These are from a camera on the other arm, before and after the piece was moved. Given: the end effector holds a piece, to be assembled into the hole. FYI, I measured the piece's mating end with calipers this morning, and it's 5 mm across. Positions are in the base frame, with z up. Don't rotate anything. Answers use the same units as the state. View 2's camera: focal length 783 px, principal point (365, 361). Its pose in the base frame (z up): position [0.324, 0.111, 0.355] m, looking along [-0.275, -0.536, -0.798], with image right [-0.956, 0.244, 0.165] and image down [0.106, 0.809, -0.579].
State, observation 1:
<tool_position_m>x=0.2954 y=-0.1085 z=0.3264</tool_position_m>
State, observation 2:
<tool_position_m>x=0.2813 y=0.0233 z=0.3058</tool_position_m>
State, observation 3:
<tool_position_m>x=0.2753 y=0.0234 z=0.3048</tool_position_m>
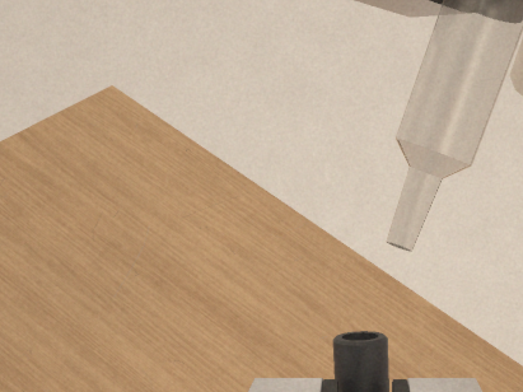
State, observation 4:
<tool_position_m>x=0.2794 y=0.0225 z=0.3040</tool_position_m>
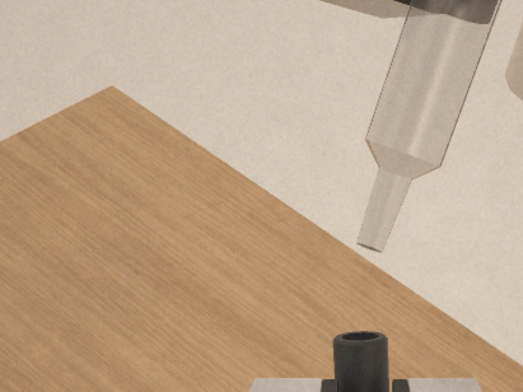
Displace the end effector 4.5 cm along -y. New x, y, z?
x=0.2794 y=-0.0225 z=0.3040

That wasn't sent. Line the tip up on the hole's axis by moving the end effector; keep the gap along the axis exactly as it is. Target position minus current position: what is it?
x=0.0025 y=0.0017 z=0.0014

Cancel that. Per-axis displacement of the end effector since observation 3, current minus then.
x=0.0041 y=-0.0009 z=-0.0008
